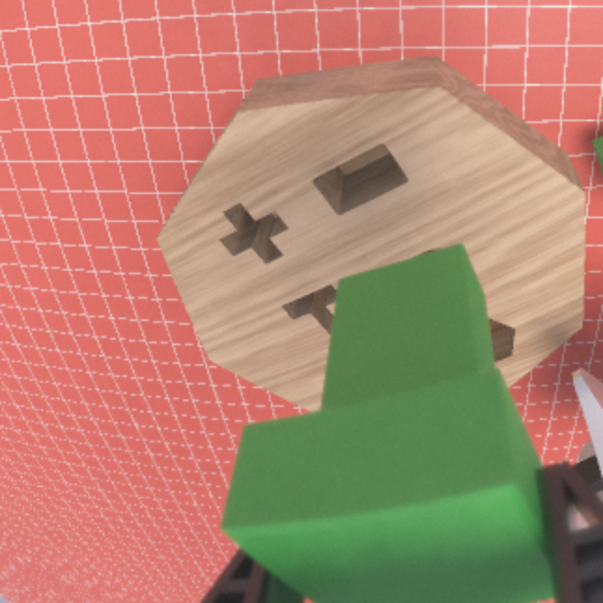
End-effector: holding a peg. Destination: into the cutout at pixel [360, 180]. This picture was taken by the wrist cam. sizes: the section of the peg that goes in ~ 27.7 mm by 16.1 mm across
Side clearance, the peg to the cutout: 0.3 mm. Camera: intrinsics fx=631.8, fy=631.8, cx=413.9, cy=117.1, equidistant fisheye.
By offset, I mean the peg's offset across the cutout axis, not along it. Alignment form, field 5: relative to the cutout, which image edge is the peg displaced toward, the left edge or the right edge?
Right edge

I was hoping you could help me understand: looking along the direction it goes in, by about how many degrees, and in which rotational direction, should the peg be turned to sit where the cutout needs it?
9.3° counterclockwise

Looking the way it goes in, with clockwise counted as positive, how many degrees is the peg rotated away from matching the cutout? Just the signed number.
+9.3

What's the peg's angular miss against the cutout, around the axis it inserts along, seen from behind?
9.3 degrees clockwise

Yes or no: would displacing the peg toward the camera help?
No
